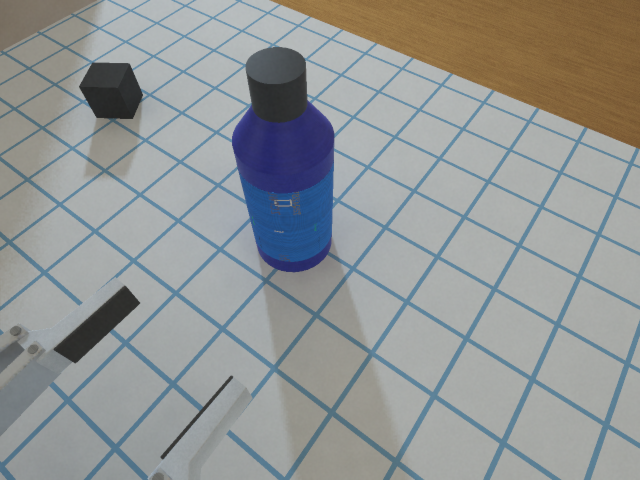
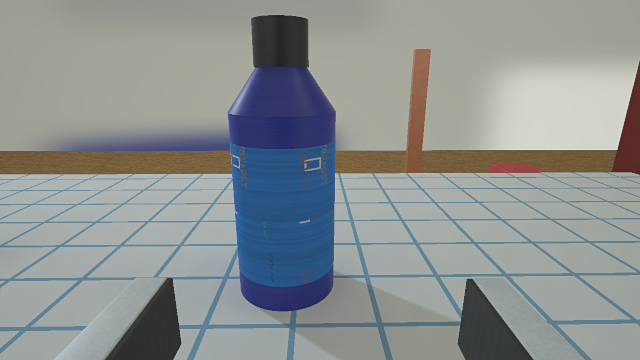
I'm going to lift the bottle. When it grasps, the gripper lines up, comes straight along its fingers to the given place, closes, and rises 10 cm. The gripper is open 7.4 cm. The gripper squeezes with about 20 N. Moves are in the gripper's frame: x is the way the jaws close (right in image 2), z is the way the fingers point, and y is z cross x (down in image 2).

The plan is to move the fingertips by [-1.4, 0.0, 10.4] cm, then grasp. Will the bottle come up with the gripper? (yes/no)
yes

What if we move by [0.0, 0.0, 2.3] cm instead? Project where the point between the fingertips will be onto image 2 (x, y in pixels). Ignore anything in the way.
[319, 265]

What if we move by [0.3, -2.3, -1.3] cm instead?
[334, 258]

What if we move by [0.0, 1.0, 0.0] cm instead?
[319, 341]
